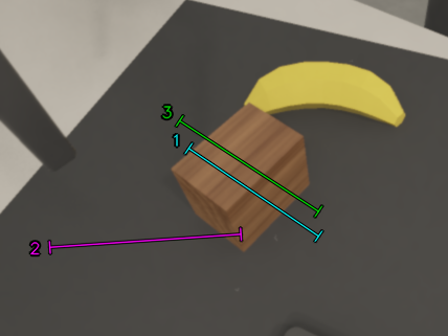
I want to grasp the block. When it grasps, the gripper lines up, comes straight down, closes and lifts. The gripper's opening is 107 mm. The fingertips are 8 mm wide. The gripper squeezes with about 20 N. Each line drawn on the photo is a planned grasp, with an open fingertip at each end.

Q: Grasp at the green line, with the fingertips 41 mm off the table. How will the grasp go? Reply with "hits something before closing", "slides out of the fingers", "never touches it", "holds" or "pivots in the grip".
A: holds
